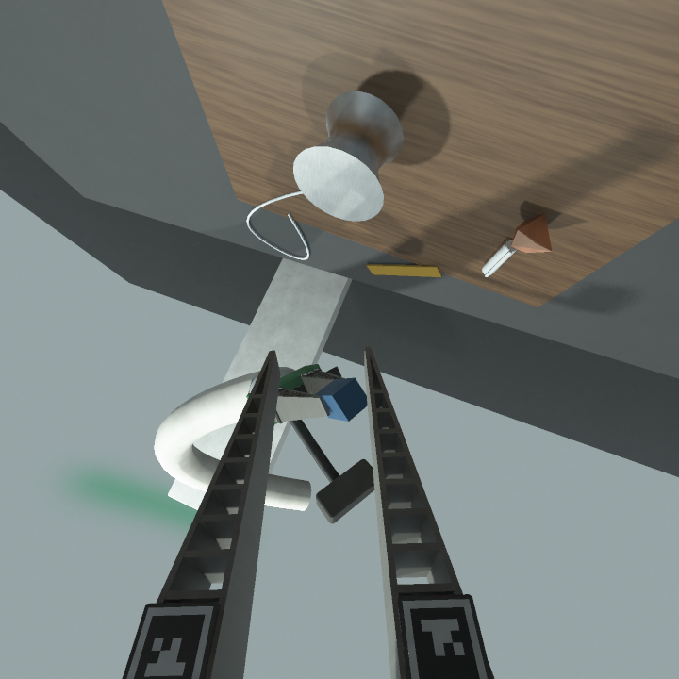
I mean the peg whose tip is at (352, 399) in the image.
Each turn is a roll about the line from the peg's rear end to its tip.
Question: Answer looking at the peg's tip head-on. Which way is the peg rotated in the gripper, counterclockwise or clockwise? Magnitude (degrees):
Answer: counterclockwise, 8°
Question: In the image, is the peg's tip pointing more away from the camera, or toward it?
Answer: toward
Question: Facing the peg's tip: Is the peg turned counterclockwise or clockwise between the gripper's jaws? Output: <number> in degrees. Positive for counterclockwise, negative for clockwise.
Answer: +8
